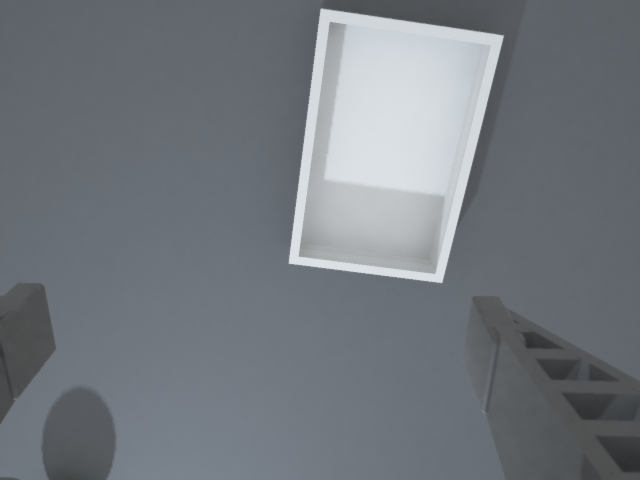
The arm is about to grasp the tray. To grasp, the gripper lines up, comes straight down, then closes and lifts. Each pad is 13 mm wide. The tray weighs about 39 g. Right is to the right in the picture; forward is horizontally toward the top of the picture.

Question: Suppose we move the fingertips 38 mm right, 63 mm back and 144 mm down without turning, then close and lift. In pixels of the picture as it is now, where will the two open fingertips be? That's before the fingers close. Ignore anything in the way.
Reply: (289, 276) and (463, 281)

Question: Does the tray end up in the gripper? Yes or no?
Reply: No

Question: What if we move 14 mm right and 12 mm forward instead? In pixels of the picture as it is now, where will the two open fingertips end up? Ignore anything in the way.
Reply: (110, 262) and (544, 275)

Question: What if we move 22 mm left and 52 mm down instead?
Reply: (57, 222) and (348, 231)

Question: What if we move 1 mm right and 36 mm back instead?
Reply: (86, 453) and (455, 463)

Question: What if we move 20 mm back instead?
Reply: (69, 398) and (456, 409)
